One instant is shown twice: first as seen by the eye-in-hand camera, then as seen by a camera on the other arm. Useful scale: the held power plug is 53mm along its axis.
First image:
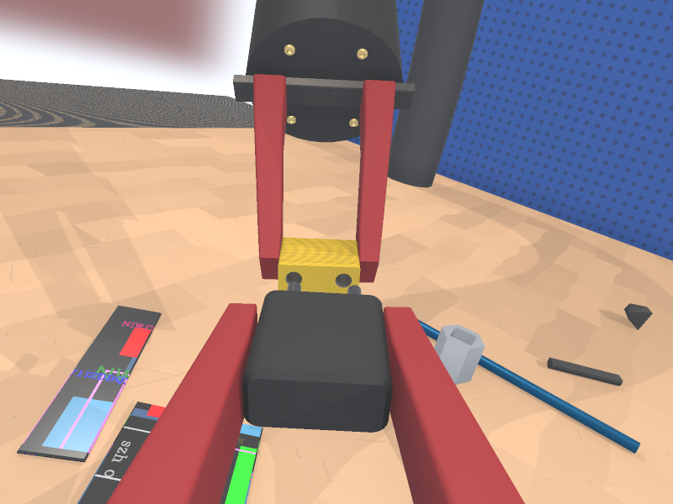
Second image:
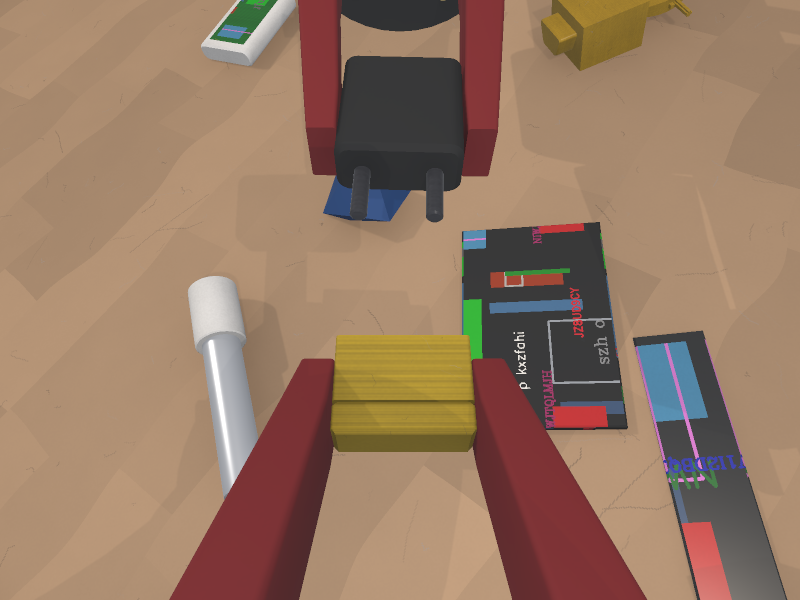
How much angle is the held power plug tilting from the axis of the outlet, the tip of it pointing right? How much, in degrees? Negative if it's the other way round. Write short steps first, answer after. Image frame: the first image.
Tip at [324, 288]
50 mm back along its center line: [317, 396]
If it were straight, that would be at [324, 404]
The difference has a component of 7.9 px left
At about 4.34 px/mm, that's 7.9 / 4.34 = 1.8 mm
Its rear end leans asin(1.8 / 50) = 2° that way, so its tip points right
Answer: +2
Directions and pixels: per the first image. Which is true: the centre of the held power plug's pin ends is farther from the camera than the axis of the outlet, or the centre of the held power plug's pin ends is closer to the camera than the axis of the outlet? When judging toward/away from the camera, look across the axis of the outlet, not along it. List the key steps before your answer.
The first image: tip at [324, 288], outlet at [318, 279]
The second image: tip at [396, 216], outlet at [402, 348]
Let g be the gap along the axis, d the offset away from the first image's camera, and s the offset to the right in the first image
s ≈ 2.0 mm
In the first image it looks 2.8 mm out along the axis: 0.52 g + 0.85 d - 0.01 s = 2.8
In the second image it looks 32.6 mm out along the axis: 0.86 g - 0.51 d + 0.02 s = 32.6
Solving: g = 29.2 mm, d = -14.6 mm
Answer: Closer
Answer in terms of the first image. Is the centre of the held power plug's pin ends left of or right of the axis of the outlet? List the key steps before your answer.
Tip at [324, 288], outlet at [318, 279]
Gap along the axis ≈ 29.2 mm
Pushed straight in, it lands at [324, 246]
Its miss has a component of 5.4 px right
Scale that way ≈ 2.67 px/mm
Offset = 5.4 / 2.67 = 2.0 mm
Answer: Right
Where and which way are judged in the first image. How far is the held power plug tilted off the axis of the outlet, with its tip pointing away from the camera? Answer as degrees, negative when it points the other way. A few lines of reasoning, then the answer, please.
Tip at [324, 288]
50 mm back along its center line: [317, 396]
If it were straight, that would be at [324, 404]
The difference has a component of 7.0 px closer to the camera
At about 3.21 px/mm, that's 7.0 / 3.21 = 2.2 mm
Its rear end leans asin(2.2 / 50) = 3° that way, so its tip points farther from the camera
Answer: +3
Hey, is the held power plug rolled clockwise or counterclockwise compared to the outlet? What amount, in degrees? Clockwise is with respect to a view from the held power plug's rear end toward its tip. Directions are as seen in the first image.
0°
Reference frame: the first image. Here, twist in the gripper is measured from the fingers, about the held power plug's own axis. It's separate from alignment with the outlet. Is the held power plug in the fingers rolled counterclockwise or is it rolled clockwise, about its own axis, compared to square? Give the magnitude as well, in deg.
Clockwise, 1°
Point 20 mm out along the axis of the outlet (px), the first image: [318, 309]
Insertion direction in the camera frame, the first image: [-0.02, -0.48, 0.88]
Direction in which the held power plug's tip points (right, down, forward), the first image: [0.02, -0.44, 0.90]
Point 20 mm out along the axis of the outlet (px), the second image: [402, 281]
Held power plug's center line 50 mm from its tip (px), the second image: [402, 85]
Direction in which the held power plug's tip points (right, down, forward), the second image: [-0.04, 0.85, -0.53]
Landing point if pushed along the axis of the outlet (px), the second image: [396, 314]
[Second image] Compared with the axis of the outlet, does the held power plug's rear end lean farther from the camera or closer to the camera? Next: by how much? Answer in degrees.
Closer, 2°
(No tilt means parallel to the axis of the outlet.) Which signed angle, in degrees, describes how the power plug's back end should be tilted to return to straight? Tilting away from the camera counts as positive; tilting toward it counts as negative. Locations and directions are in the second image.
+2°
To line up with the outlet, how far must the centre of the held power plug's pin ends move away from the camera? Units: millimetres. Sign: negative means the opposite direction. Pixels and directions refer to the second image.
+14.6
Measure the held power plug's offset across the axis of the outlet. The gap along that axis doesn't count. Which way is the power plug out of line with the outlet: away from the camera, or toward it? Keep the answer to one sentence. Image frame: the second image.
It is out of line toward the camera.
